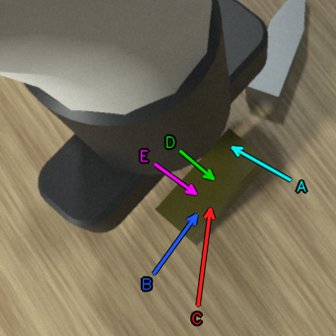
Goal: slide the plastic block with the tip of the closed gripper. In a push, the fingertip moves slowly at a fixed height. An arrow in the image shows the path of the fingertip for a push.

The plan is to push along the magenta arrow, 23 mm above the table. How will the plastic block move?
It slides, and turns counterclockwise by about 10° (seen from above).

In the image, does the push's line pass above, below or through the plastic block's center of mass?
Below it

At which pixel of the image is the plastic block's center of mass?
(212, 188)

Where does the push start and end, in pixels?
From (155, 164) to (195, 193)
